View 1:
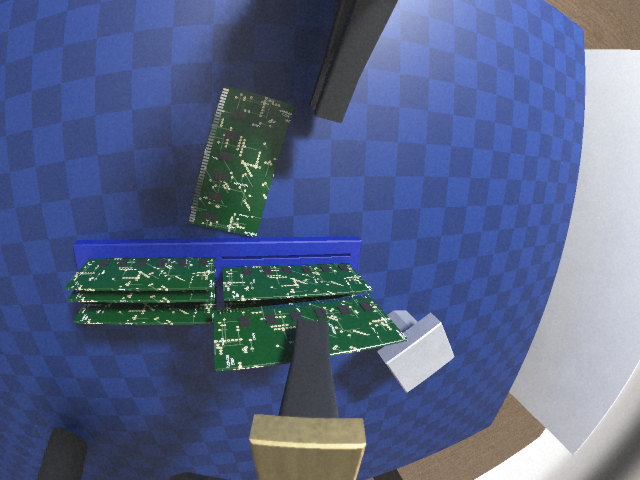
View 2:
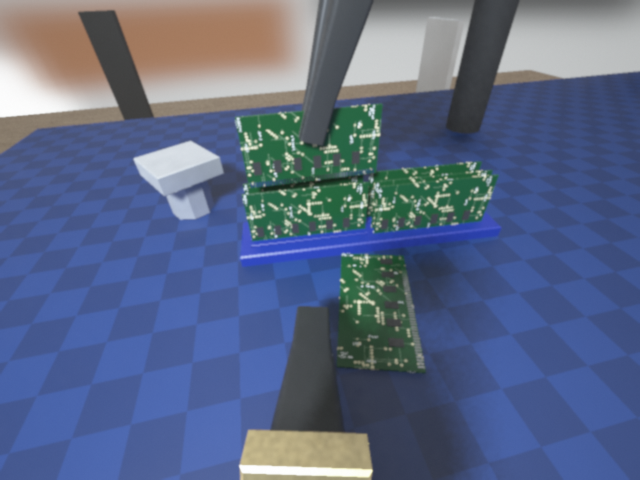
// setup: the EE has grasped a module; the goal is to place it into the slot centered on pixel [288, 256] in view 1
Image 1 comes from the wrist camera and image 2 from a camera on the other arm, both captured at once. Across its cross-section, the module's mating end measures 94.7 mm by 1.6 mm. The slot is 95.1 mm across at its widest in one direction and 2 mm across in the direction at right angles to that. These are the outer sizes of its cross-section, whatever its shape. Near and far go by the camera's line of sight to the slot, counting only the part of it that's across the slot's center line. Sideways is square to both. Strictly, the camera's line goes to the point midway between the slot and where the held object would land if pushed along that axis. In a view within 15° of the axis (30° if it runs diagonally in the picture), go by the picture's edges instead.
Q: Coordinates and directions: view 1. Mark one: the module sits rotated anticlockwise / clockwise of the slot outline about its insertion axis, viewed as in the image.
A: anticlockwise
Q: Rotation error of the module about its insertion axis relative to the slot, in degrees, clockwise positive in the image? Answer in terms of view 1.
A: -3
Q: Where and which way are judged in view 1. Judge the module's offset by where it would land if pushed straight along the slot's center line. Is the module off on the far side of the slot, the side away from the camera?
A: Yes
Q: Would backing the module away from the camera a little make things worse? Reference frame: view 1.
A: Yes
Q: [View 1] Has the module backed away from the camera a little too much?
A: Yes
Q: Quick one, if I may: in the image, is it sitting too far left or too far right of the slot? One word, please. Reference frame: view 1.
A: left
